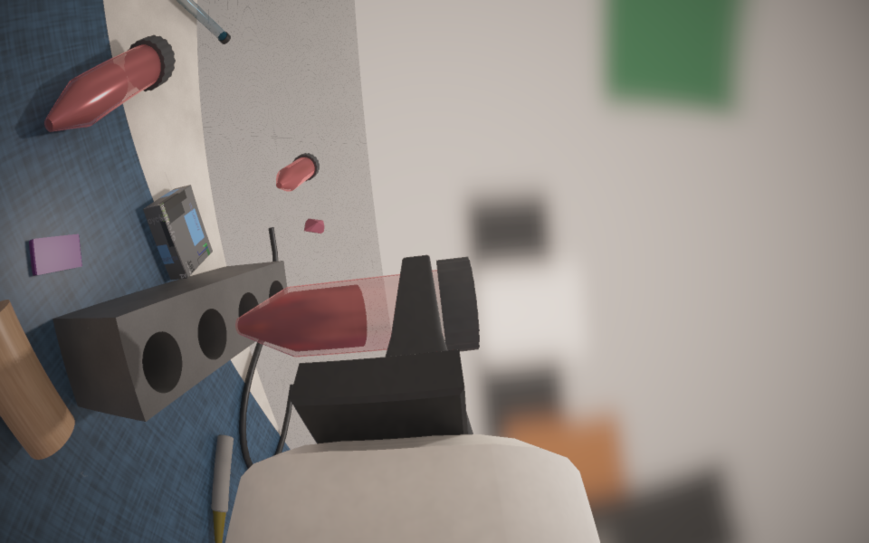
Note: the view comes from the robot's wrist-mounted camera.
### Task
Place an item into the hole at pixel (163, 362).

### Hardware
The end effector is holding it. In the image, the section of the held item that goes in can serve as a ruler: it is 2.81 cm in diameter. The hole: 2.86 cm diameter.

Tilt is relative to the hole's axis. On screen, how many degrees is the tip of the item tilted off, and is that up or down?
3°, down
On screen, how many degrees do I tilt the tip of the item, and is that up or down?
3°, up
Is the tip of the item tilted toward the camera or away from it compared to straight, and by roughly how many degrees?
Toward the camera, 2°
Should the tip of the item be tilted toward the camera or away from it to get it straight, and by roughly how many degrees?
Away from the camera, 2°
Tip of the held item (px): (239, 326)
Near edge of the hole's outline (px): (142, 362)
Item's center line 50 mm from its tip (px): (352, 316)
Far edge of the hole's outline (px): (182, 361)
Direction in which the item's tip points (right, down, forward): [-0.99, 0.11, 0.01]
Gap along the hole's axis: 44.2 mm
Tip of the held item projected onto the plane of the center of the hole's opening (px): (165, 327)
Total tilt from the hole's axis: 3°
